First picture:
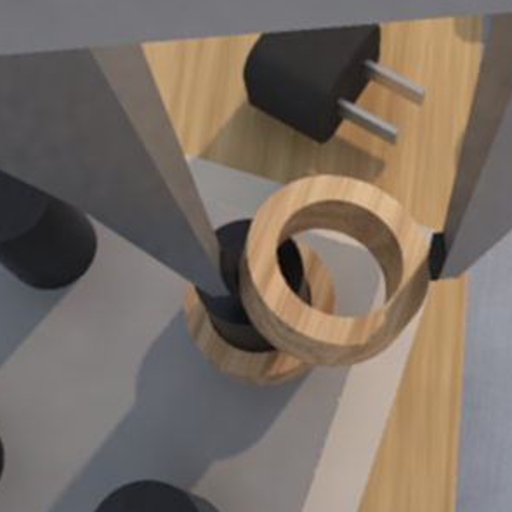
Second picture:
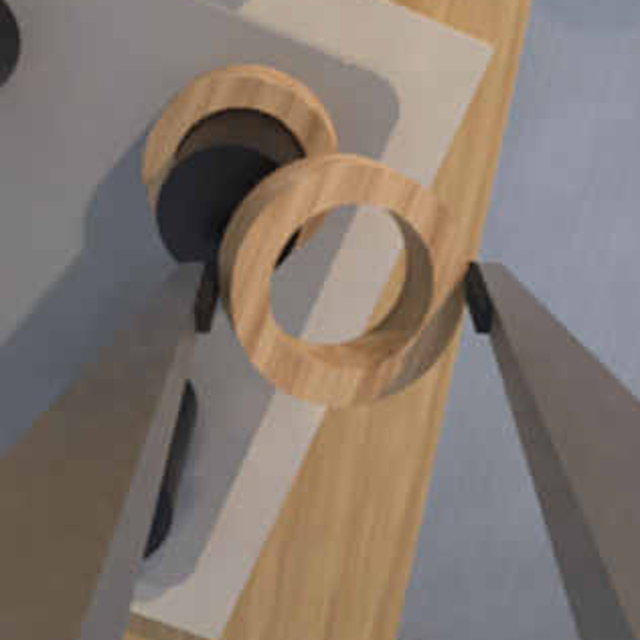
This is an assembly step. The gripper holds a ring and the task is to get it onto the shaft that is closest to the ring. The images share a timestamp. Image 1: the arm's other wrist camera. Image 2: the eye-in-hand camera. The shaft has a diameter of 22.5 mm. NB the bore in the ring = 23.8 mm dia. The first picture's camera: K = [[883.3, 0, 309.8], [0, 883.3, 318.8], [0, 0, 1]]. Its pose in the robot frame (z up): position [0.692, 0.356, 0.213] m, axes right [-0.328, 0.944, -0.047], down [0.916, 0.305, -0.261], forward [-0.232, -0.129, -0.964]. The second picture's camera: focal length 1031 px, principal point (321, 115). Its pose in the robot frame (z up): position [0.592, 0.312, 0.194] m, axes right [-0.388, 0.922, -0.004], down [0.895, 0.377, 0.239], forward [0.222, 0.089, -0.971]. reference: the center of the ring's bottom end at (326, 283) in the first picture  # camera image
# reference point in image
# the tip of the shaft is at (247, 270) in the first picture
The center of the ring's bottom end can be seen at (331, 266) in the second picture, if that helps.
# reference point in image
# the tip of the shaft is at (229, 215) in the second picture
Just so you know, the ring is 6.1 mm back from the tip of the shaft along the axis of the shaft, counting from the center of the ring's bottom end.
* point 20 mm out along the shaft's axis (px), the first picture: (234, 236)
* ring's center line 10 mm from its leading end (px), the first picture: (338, 260)
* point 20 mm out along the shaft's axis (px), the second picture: (215, 265)
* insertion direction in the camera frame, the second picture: [0.00, -0.24, 0.97]
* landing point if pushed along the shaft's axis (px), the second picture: (330, 251)
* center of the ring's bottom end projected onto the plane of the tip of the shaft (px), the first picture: (327, 293)

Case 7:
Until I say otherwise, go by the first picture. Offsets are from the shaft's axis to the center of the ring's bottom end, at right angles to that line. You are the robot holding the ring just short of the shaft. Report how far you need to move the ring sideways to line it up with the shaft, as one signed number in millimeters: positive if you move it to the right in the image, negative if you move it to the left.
-14.4 mm

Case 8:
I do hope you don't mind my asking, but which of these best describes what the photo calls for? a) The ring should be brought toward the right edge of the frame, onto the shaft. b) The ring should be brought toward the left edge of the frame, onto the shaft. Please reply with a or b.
b

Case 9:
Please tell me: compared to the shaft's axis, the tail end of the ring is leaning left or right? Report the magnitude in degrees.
16° right

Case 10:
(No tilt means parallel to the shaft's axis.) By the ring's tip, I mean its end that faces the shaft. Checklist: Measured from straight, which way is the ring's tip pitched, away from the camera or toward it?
The tip is pitched 5° toward the camera.

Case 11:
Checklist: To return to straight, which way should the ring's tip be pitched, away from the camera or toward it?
The tip should be pitched 5° away from the camera.

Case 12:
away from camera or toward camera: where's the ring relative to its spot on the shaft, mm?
toward camera, 8.4 mm

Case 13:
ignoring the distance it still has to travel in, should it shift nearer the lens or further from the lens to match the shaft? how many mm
further from the lens, 8.4 mm
